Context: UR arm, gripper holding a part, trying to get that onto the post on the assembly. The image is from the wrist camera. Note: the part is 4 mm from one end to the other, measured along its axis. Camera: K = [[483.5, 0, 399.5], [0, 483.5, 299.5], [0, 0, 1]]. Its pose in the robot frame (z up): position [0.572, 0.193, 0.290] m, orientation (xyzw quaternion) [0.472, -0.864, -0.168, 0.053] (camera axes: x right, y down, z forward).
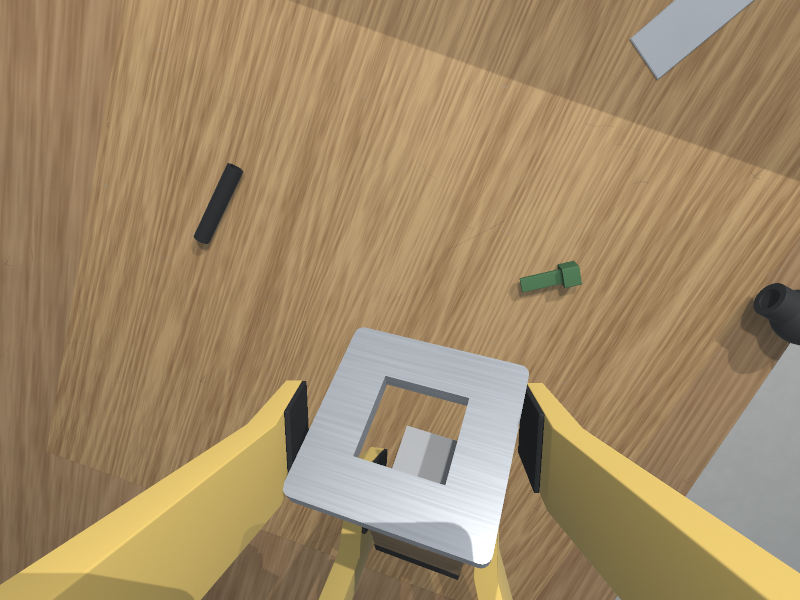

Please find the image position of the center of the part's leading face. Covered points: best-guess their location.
(413, 434)

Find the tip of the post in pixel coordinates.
(431, 471)

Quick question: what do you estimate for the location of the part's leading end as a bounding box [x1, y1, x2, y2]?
[284, 335, 528, 572]

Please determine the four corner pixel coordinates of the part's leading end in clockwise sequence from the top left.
(360, 335), (528, 376), (488, 572), (284, 499)

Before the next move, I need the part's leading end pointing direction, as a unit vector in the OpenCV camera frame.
[0.07, 0.62, 0.78]

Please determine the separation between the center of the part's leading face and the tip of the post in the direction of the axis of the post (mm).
11.0 mm

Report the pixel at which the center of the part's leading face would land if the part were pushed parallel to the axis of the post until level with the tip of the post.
(414, 451)

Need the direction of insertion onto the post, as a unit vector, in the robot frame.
[-0.70, 0.47, -0.54]

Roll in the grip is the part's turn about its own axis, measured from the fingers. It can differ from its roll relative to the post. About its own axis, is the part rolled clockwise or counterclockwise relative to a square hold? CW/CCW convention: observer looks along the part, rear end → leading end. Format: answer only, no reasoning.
Clockwise

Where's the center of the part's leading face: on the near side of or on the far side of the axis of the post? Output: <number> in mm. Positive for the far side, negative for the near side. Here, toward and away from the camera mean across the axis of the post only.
4.9

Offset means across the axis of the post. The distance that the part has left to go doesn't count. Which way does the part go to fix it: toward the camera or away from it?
Toward the camera, 4.9 mm.

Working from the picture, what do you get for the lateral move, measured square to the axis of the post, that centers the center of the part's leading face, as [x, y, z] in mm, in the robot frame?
[-4.6, -2.2, 4.1]

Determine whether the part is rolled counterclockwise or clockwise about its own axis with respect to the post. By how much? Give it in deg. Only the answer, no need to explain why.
0°
